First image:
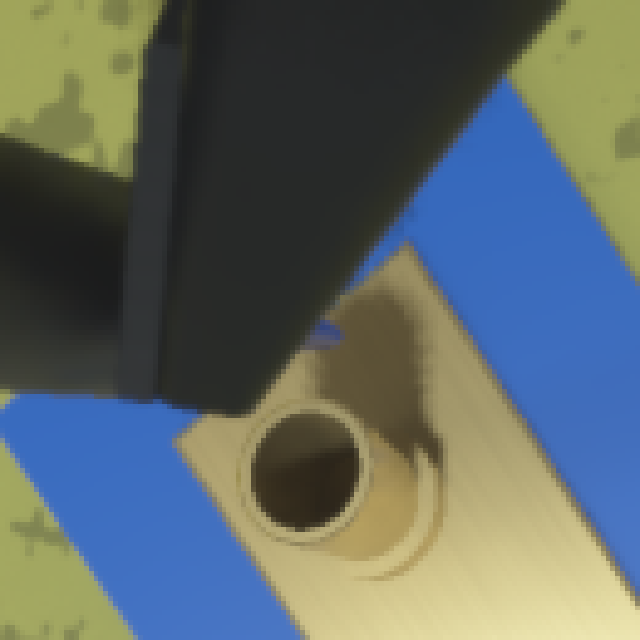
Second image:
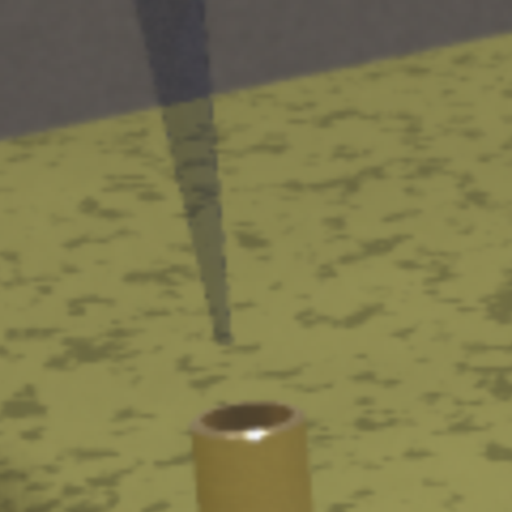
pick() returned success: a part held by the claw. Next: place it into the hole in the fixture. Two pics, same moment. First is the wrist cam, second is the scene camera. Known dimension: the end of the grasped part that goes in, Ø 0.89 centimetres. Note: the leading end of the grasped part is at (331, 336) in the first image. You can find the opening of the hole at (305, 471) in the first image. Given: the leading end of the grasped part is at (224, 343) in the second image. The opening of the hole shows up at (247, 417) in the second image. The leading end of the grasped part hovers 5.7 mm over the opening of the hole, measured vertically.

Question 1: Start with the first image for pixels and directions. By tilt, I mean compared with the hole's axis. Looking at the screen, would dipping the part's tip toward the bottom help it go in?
Yes
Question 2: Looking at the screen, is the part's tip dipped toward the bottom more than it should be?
No
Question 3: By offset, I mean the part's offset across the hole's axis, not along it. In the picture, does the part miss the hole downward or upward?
It misses upward in the picture.
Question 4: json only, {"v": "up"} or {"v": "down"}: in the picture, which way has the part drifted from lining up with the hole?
{"v": "up"}
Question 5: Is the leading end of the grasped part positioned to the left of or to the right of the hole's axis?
Right
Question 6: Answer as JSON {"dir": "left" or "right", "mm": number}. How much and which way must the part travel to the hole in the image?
{"dir": "left", "mm": 2.4}
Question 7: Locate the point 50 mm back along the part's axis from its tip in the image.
(170, 303)
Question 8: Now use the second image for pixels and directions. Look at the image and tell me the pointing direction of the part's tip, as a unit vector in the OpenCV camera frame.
[0.13, 0.90, 0.42]
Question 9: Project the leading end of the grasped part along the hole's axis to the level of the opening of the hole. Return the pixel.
(228, 390)
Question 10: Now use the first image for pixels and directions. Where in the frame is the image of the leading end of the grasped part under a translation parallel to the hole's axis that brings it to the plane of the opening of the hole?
(339, 345)
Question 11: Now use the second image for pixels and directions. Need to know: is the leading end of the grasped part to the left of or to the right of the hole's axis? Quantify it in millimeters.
Left, 1.8 mm
